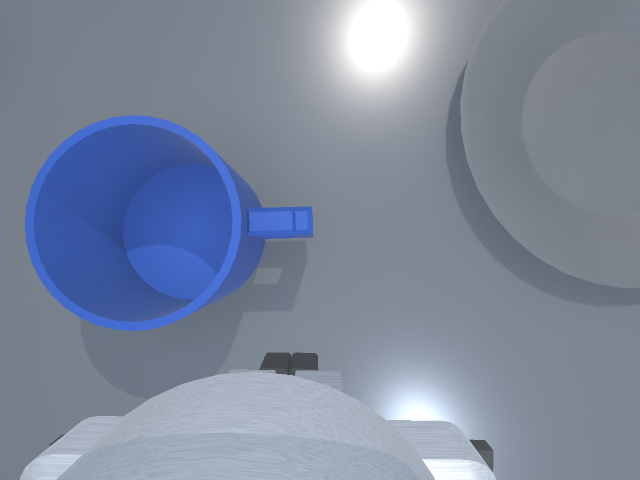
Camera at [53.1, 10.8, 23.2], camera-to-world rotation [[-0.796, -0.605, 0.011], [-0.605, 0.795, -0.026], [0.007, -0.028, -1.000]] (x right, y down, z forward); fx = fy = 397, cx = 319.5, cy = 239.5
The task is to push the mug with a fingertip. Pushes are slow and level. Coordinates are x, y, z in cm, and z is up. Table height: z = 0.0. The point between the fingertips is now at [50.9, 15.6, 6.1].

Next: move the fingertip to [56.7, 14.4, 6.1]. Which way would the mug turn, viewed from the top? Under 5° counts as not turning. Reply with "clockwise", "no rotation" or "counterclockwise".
no rotation
